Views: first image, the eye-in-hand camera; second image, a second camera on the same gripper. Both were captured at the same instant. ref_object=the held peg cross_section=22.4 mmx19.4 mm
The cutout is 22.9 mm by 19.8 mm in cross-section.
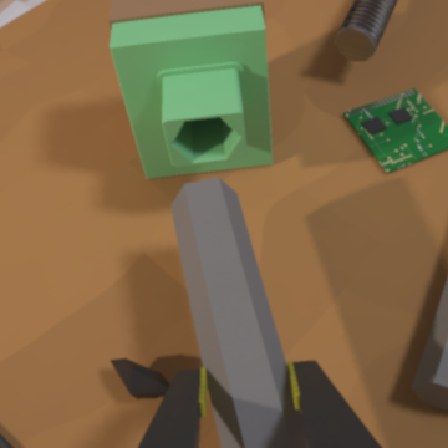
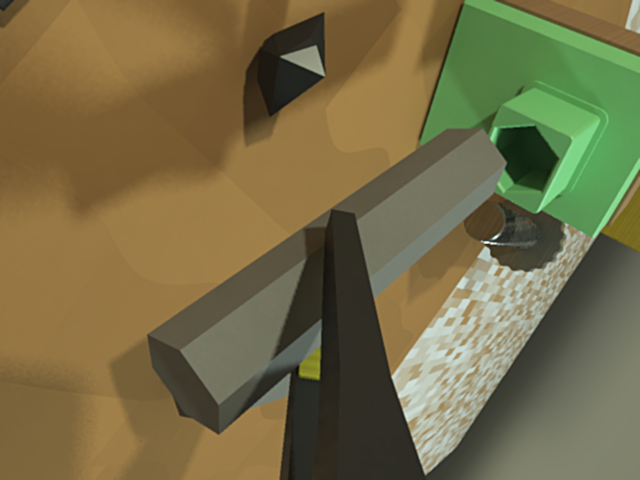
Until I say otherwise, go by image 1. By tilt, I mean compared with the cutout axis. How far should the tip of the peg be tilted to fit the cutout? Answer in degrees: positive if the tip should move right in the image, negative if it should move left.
+7°
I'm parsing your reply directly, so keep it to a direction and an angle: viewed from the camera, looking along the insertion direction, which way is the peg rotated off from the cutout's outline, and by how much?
clockwise 2°
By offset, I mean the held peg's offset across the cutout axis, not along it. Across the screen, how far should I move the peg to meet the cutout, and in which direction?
2.1 mm to the right
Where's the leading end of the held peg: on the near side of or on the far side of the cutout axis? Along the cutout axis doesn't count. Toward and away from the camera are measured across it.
far side
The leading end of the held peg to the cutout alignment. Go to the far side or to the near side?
near side
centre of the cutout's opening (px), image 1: (206, 140)
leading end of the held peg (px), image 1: (204, 199)
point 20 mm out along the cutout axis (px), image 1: (209, 186)
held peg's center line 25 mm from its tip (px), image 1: (219, 262)
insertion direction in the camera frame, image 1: [-0.11, -0.69, 0.72]
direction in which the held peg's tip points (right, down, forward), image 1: [-0.24, -0.67, 0.70]
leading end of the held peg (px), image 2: (470, 161)
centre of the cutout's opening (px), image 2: (518, 160)
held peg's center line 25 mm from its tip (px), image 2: (419, 200)
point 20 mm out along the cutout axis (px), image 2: (488, 181)
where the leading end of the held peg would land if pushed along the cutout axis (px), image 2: (500, 142)
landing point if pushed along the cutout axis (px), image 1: (201, 155)
